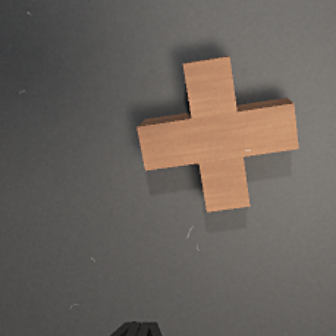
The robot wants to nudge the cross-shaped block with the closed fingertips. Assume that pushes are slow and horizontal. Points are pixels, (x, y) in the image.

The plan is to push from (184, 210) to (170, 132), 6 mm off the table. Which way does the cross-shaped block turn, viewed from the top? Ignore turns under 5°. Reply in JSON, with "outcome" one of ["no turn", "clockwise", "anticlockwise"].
{"outcome": "clockwise"}

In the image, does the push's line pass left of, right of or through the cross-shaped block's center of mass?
Left of it

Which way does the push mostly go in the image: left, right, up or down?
up
